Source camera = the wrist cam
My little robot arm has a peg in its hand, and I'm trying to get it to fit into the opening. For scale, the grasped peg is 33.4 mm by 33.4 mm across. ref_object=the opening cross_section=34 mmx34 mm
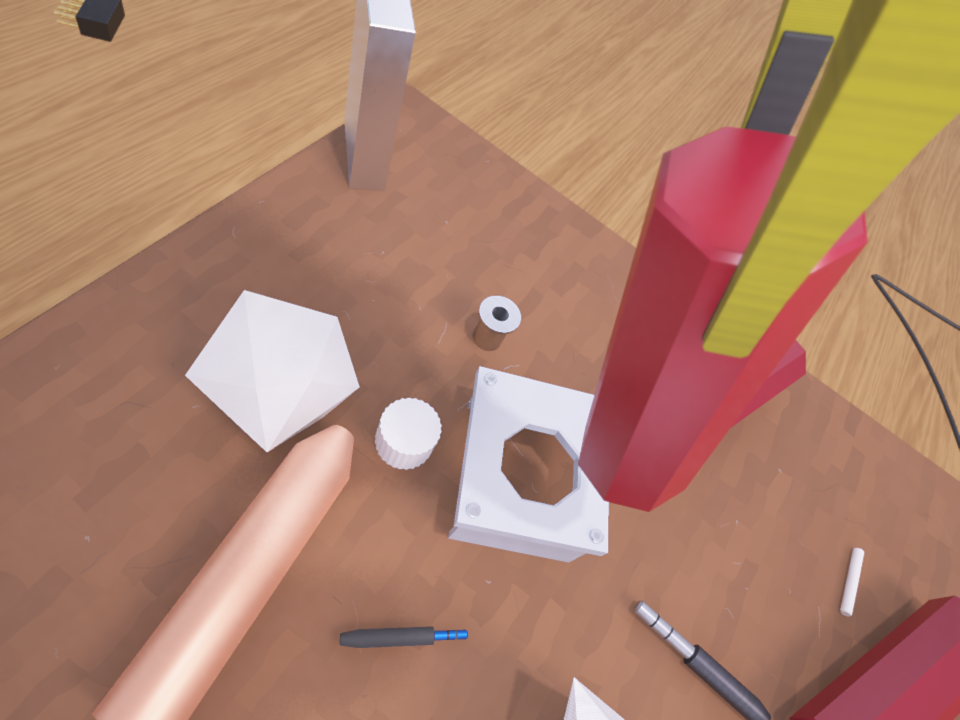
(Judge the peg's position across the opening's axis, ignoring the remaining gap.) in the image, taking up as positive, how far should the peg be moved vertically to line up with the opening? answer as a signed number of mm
+20 mm
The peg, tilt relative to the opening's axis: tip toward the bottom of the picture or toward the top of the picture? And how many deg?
down, 3 deg
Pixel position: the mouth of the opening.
[541, 462]
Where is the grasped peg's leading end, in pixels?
[632, 458]
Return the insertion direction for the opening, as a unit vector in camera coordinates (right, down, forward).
[-0.27, 0.48, 0.83]
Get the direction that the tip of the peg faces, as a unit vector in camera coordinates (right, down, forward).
[0.02, 0.54, 0.84]
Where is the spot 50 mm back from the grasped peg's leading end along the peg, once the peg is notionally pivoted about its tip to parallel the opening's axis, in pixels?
[727, 390]
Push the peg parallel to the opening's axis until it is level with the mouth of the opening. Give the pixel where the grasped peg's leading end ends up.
[559, 511]
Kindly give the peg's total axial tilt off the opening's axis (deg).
17 deg
